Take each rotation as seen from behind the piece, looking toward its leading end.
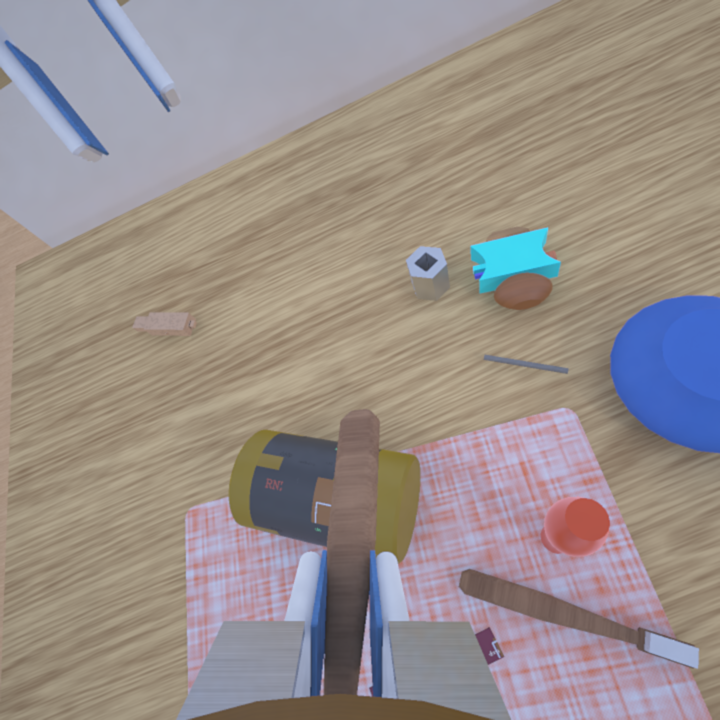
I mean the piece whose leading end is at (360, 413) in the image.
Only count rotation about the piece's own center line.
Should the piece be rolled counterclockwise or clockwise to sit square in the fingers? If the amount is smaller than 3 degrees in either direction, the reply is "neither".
clockwise
